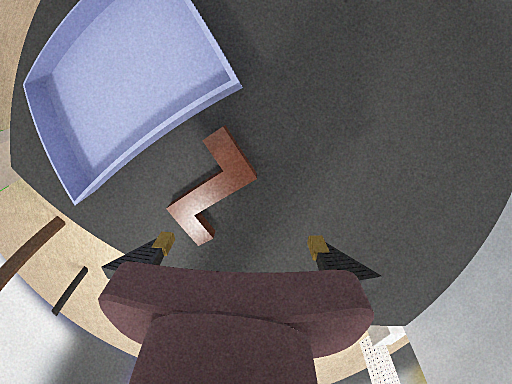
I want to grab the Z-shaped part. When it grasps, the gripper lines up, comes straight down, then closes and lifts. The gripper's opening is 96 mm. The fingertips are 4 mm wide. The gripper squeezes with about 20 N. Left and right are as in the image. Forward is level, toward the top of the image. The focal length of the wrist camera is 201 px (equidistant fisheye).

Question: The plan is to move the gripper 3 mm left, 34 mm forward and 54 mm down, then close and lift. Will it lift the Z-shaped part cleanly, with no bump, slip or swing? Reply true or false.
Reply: false

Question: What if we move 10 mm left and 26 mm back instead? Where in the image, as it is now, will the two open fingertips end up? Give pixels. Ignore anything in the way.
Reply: (170, 261) and (290, 266)

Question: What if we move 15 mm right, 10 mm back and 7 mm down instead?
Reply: (198, 241) and (322, 242)

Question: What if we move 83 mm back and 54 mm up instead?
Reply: (183, 351) and (301, 355)
